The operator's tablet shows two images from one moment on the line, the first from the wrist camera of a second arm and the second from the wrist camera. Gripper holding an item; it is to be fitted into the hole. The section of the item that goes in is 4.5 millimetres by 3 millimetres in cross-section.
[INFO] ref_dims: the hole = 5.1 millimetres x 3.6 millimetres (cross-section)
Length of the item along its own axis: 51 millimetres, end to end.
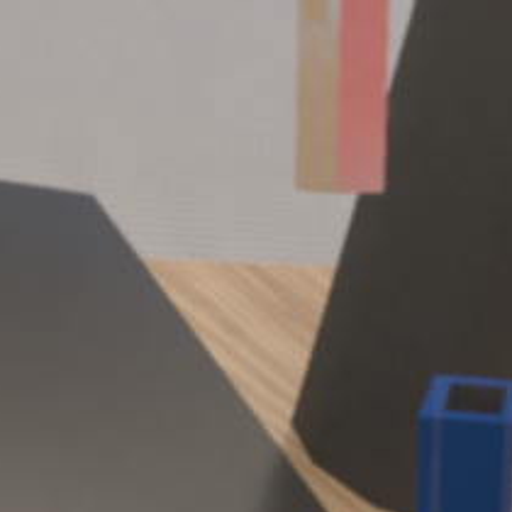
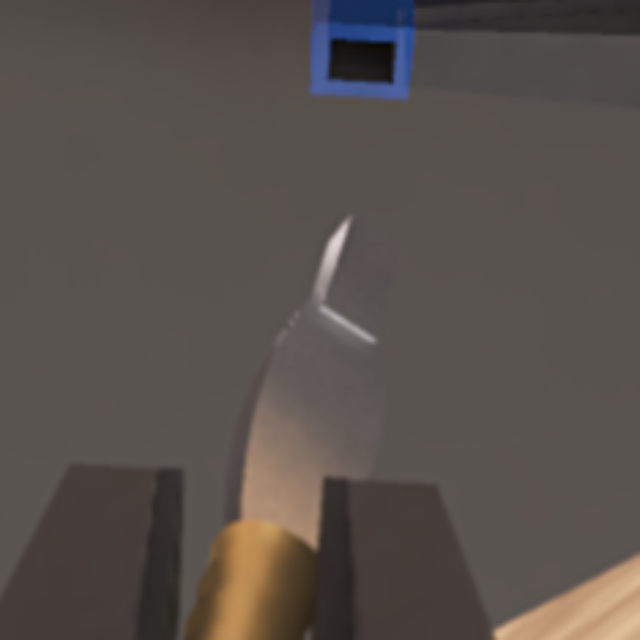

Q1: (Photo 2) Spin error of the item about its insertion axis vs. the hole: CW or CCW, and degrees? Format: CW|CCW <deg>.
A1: CW 28.4
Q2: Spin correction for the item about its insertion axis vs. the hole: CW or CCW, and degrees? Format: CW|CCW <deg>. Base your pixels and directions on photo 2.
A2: CCW 28.4
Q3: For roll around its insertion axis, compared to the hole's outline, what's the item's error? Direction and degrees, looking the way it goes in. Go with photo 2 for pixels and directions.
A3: Clockwise 28.4°
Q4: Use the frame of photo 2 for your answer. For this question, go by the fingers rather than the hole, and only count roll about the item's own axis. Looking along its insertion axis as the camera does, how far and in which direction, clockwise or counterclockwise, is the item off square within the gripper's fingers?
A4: It's 28.4° clockwise off square in the fingers.
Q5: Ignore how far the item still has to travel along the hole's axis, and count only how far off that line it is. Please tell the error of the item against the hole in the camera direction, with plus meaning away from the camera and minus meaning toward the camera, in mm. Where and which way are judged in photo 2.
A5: +8.5 mm
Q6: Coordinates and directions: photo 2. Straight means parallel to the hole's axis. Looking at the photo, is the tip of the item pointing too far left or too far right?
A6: It's pointing too far right.
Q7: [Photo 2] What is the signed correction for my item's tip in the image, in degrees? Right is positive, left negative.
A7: -10.1°
